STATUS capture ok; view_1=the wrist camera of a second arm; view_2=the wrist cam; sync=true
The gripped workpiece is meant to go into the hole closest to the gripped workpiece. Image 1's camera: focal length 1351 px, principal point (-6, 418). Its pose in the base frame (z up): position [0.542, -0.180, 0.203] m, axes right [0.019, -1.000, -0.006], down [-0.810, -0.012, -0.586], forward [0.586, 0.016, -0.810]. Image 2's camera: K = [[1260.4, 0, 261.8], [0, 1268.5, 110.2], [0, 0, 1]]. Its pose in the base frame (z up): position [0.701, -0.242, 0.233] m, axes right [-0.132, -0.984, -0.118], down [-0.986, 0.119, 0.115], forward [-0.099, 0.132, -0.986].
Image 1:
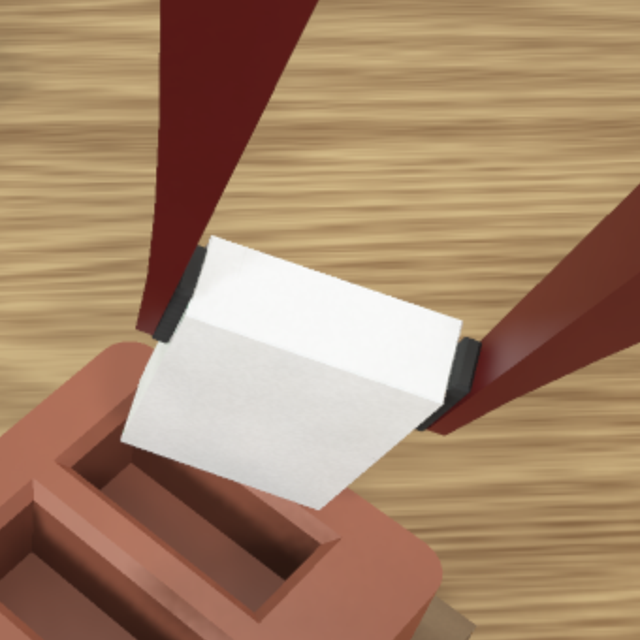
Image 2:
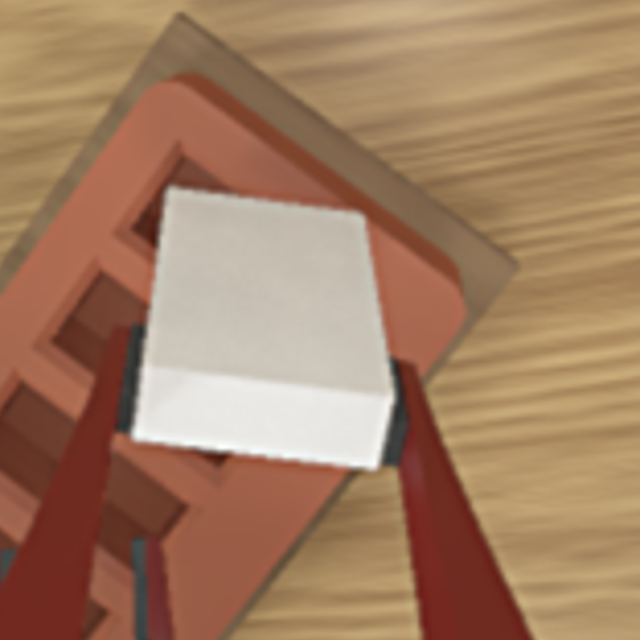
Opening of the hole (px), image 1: (194, 498)
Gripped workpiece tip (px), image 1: (228, 443)
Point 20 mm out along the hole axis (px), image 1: (210, 423)
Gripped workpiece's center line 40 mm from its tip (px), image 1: (303, 347)
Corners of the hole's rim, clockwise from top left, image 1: (70, 460), (139, 400), (323, 537), (256, 606)
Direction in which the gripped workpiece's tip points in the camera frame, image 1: [-0.07, 0.32, 0.95]
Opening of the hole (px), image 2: (242, 259)
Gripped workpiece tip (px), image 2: (260, 230)
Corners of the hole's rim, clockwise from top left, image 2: (181, 154), (359, 286), (301, 362), (126, 231)
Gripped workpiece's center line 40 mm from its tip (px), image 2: (262, 374)
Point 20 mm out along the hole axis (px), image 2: (224, 289)
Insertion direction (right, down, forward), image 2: [0.12, -0.11, 0.99]
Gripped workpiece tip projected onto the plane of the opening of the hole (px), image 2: (265, 222)
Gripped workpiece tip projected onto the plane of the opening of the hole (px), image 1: (223, 467)
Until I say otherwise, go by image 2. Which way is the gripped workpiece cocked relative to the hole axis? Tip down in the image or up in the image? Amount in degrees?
Up, 16°
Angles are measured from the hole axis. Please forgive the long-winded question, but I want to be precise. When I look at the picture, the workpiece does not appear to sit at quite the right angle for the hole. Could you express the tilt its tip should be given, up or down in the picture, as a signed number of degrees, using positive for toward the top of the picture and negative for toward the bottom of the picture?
-16°
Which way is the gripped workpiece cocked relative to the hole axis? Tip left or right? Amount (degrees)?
Left, 7°
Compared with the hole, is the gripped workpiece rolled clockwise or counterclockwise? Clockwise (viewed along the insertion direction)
Counterclockwise
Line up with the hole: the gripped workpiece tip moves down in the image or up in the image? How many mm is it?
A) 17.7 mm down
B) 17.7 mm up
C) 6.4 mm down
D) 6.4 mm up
C
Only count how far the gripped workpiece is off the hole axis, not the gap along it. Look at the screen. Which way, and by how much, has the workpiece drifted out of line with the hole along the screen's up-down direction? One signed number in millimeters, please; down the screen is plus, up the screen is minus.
-6.4 mm
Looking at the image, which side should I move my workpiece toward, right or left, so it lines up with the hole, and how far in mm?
Left, 4.0 mm
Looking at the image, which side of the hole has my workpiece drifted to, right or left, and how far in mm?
Right, 4.0 mm
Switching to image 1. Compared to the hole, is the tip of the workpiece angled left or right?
Left.
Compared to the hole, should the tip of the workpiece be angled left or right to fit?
Right.
